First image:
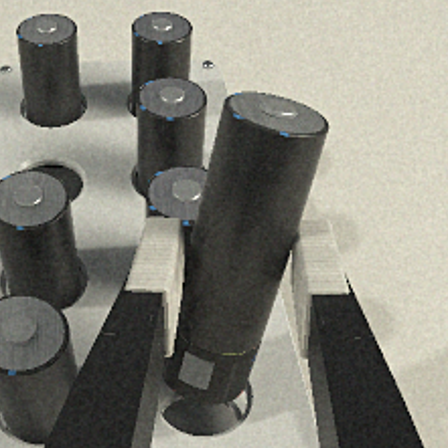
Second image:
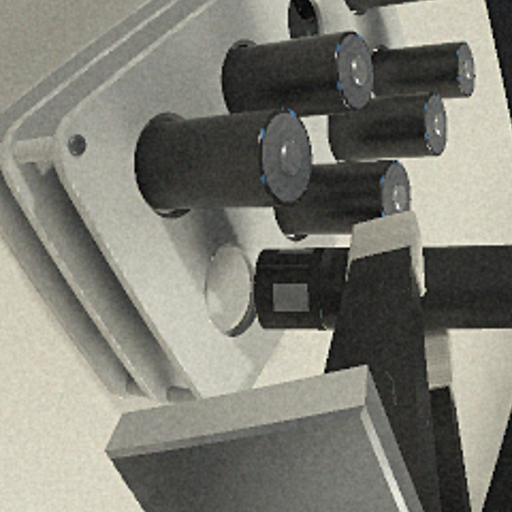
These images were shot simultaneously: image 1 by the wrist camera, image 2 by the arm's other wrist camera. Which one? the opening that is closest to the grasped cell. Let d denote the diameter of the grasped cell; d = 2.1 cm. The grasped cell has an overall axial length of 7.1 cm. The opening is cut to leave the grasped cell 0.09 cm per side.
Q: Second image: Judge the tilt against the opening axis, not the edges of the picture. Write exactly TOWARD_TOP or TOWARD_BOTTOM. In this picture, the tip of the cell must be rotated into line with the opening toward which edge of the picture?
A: TOWARD_TOP
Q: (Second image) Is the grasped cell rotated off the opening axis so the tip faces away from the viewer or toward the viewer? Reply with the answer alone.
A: Toward
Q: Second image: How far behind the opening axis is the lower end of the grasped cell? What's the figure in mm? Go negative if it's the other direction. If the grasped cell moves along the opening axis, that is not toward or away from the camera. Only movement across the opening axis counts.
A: 1
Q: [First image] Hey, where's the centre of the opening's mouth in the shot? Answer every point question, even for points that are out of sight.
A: (201, 394)
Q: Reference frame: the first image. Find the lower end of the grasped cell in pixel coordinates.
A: (203, 374)
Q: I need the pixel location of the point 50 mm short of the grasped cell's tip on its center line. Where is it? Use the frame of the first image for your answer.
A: (253, 200)
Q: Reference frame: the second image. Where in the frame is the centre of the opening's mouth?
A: (234, 289)
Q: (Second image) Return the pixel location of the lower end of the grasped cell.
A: (264, 289)
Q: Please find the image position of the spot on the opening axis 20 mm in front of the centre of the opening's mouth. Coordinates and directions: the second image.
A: (297, 292)
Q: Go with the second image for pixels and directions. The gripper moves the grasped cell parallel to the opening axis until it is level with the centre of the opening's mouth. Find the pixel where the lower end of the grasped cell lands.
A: (236, 287)
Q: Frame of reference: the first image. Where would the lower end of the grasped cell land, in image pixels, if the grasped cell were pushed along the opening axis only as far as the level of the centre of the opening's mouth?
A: (201, 391)
